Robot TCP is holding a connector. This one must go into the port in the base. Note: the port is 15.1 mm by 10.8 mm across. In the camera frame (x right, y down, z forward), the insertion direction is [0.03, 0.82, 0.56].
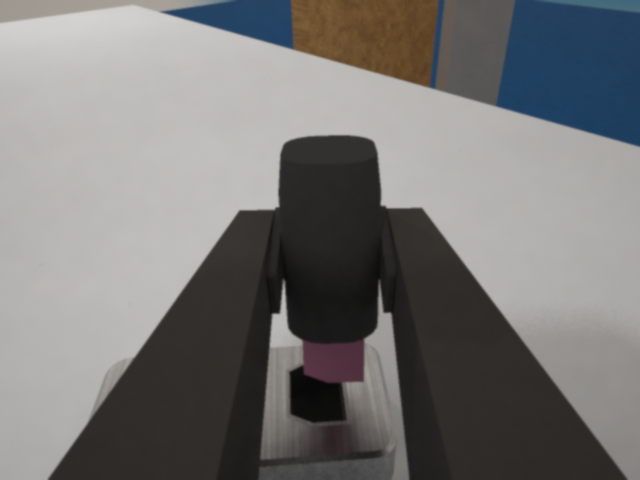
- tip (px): (333, 355)
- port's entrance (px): (316, 390)
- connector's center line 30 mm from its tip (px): (330, 206)
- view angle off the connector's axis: 51°
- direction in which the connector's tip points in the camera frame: [0.03, 0.90, 0.43]
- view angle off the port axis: 39°
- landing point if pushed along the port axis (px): (333, 395)

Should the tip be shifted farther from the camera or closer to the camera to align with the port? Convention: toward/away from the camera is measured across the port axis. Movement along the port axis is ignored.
farther

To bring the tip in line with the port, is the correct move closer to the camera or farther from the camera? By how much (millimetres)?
farther, 1.4 mm

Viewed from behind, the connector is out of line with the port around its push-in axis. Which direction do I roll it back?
Counterclockwise

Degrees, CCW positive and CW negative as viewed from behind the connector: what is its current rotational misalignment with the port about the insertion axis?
-5°

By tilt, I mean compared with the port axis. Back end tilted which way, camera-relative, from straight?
Away from the camera.
